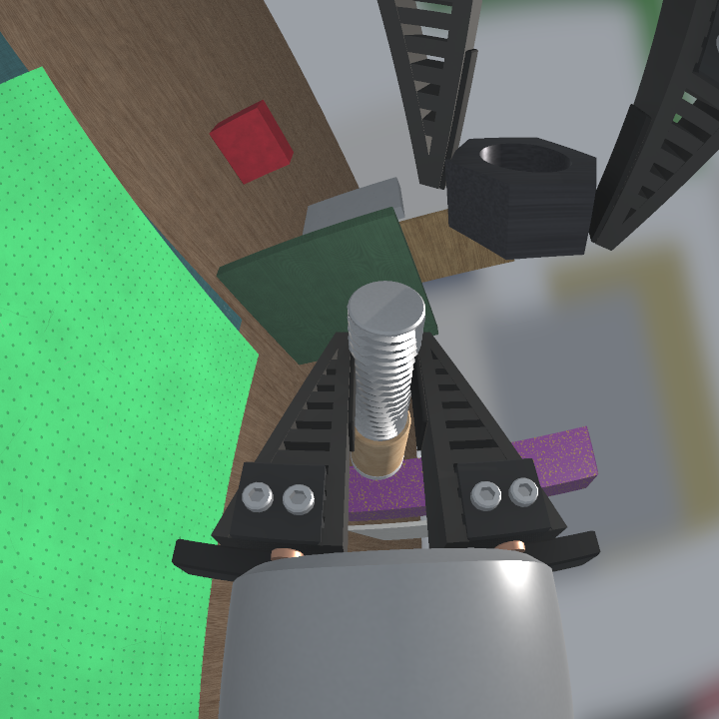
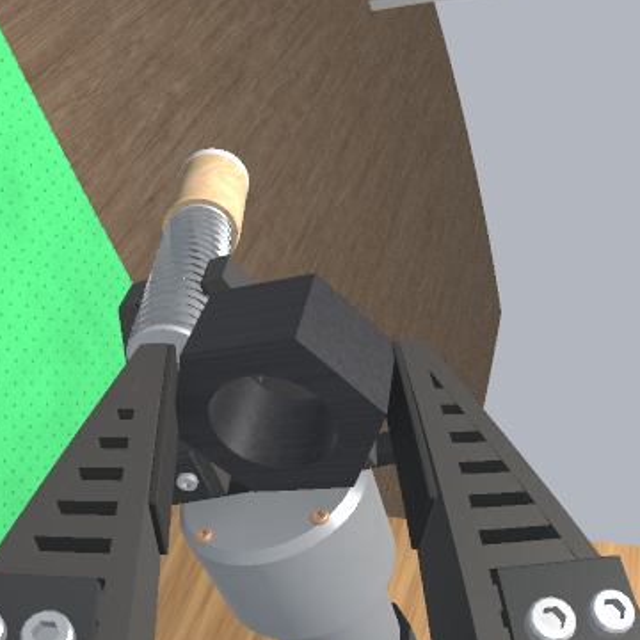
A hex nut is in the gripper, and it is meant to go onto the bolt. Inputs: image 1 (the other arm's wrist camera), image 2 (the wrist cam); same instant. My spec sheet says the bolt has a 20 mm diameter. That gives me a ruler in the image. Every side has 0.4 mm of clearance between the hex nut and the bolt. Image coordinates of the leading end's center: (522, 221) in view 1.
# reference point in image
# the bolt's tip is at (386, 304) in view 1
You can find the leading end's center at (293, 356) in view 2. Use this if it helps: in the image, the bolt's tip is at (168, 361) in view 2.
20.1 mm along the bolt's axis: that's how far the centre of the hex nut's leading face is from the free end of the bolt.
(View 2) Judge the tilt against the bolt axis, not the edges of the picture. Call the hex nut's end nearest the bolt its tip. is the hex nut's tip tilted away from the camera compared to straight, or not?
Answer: no

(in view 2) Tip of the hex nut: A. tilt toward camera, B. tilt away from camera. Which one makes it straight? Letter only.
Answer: B

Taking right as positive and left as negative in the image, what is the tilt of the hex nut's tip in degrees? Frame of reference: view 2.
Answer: 10°

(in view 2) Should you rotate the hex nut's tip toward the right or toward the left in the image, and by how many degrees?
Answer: Toward the left, 10°

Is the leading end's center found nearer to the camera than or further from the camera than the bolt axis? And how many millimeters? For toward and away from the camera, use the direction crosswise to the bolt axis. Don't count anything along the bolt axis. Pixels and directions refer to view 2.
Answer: 24 mm nearer
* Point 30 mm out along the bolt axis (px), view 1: (392, 192)
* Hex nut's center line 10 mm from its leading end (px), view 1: (524, 184)
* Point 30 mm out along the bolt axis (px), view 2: (143, 465)
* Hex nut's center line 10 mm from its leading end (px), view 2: (281, 395)
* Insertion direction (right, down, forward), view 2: [0.08, -0.68, 0.73]
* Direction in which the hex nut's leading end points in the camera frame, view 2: [0.25, -0.66, 0.71]
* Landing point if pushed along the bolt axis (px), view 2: (295, 290)
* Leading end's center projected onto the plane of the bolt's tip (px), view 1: (503, 283)

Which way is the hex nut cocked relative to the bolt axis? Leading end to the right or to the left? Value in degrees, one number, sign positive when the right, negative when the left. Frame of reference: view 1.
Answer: 10

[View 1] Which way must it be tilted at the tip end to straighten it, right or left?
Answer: left
